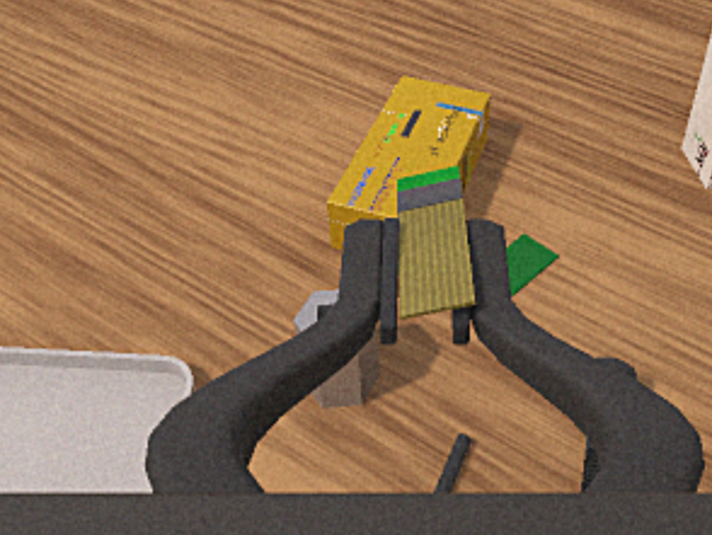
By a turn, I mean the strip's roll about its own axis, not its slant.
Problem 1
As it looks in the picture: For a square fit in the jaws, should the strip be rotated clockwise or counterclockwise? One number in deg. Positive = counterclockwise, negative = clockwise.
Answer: -14
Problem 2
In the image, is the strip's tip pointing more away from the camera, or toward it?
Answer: Away
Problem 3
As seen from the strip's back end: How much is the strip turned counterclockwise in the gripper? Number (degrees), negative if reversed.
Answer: 14
